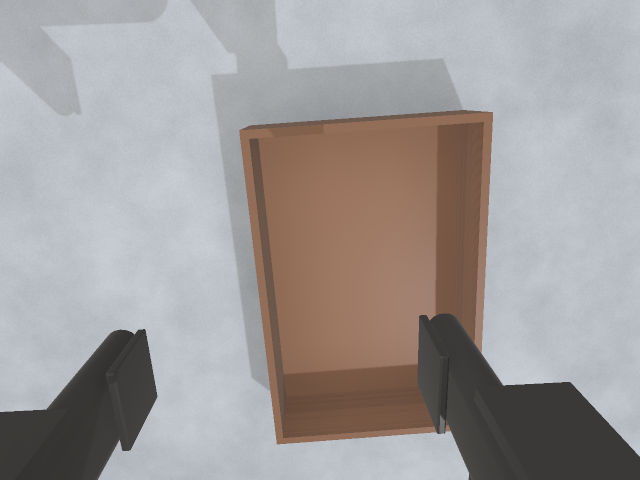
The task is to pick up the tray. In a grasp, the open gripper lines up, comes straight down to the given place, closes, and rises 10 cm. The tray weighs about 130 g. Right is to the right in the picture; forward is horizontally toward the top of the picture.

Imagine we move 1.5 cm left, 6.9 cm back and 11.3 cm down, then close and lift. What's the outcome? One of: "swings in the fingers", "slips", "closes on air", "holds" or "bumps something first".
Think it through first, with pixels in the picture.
Open fingertips: [203, 356] and [338, 349]
Their height above the table: 1.5 cm
Way in: clear.
The fingers overlap it by 2.5 cm from their tips.
Width at the pads: 0.3 cm
Once gripped, the pads press on it head-on.
Weight: about 130 g
Center of mass: [365, 277], 6.9 cm horizontally from the middle of where it's gripped
The pads can hold that.
Answer: holds
